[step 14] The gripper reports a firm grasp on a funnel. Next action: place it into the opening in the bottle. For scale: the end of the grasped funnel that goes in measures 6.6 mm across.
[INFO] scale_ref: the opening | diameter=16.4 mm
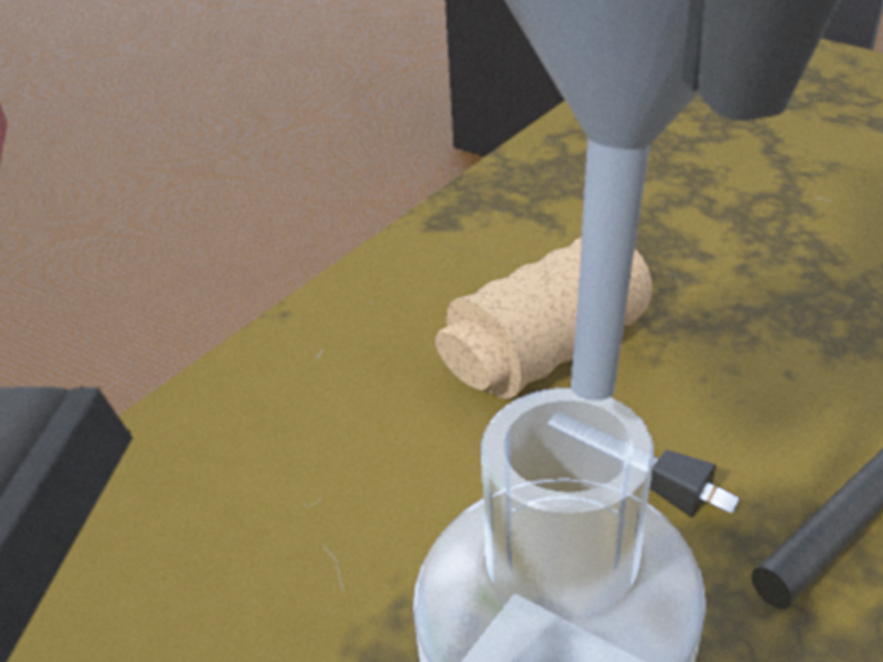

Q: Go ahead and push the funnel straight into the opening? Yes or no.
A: No. Tilt the funnel's upper end 2° left and 10° toward the camera, pivoting on its lower end. Then guide it straight in.
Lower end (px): [592, 389]
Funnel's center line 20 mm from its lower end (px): [609, 236]
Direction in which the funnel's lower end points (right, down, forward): [-0.12, 0.87, 0.47]
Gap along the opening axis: 9.1 mm
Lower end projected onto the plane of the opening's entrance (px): [589, 442]
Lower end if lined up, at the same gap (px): [570, 391]
